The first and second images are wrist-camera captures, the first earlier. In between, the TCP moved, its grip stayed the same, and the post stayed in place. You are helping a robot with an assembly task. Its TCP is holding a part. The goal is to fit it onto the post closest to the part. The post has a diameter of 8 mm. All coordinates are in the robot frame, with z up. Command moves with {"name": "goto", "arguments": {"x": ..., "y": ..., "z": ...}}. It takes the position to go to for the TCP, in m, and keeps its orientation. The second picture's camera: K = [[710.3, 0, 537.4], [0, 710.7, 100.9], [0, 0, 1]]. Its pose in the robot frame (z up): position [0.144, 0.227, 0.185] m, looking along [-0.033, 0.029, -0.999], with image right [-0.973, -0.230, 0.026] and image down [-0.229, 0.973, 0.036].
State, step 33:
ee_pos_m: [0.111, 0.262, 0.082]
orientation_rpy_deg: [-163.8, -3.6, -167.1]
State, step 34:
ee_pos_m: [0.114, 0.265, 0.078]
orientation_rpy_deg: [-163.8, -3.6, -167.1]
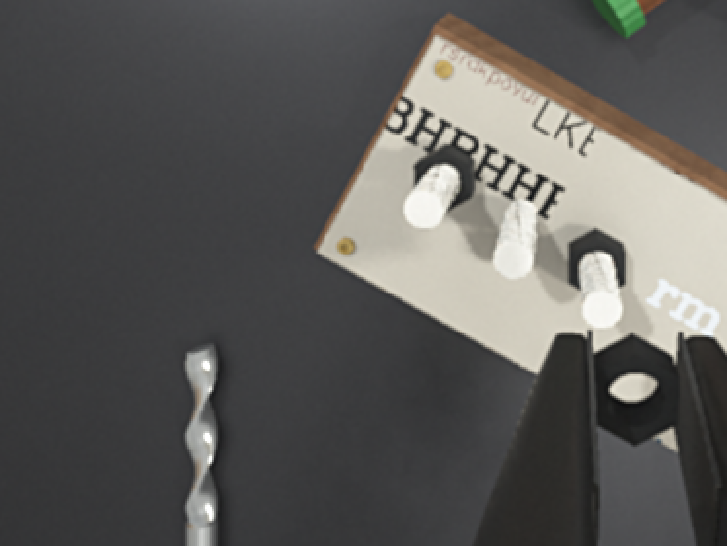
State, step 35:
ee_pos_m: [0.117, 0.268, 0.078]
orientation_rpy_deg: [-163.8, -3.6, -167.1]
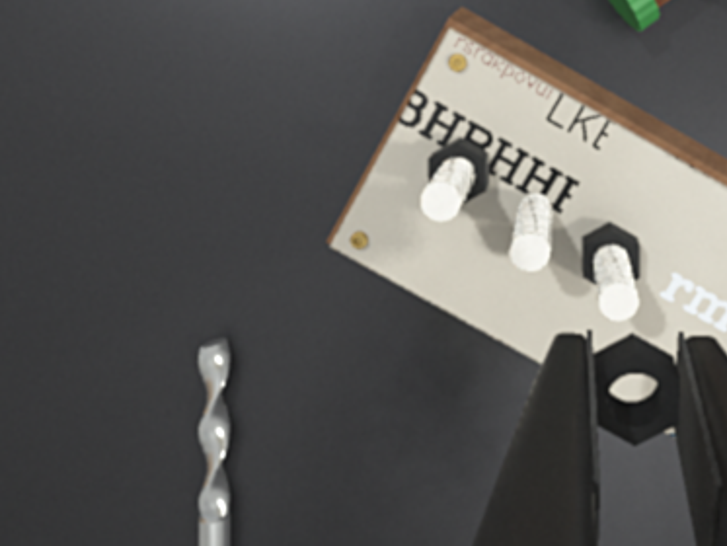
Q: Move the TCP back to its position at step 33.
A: {"name": "goto", "arguments": {"x": 0.111, "y": 0.262, "z": 0.082}}
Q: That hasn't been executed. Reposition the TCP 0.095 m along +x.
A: {"name": "goto", "arguments": {"x": 0.212, "y": 0.268, "z": 0.078}}
